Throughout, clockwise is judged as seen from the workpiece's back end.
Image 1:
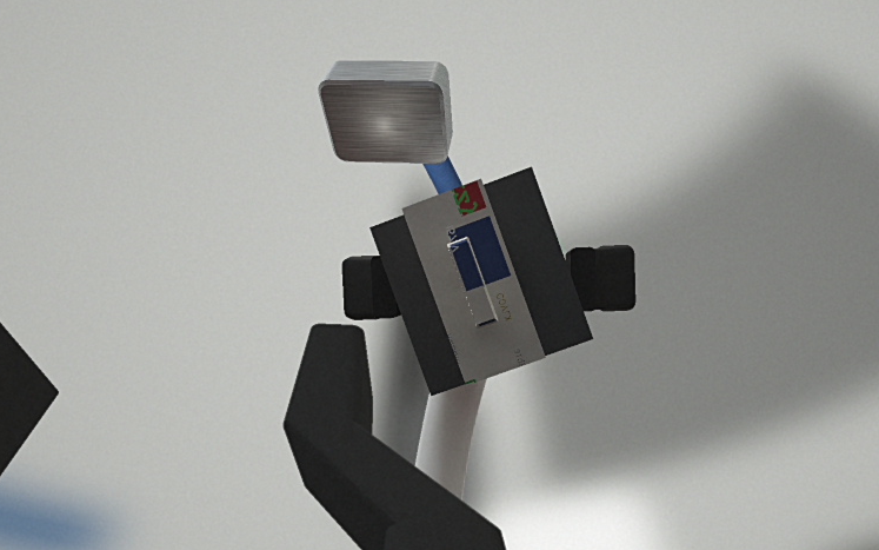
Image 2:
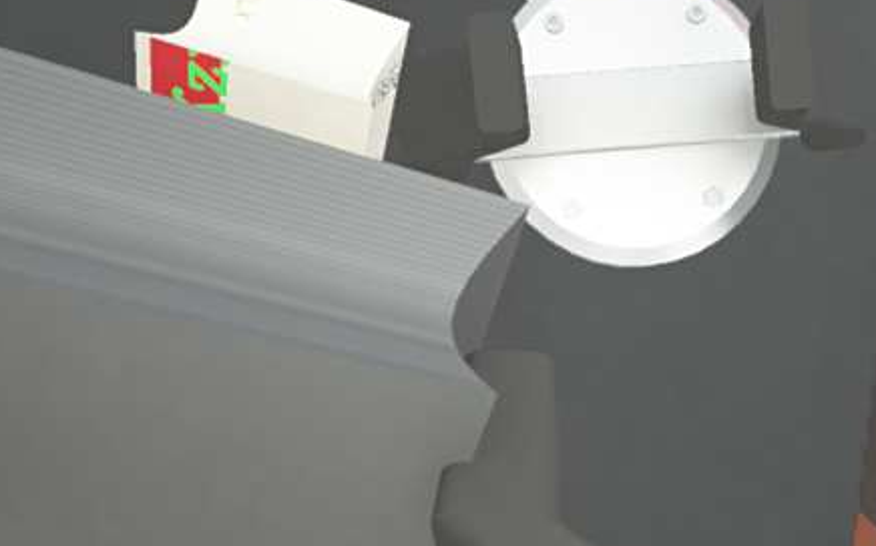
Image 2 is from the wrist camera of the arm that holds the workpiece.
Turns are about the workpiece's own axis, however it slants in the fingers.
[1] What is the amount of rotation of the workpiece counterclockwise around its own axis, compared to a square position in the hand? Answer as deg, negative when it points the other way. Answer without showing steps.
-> -18

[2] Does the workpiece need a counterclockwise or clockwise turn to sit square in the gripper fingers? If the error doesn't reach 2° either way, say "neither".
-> counterclockwise
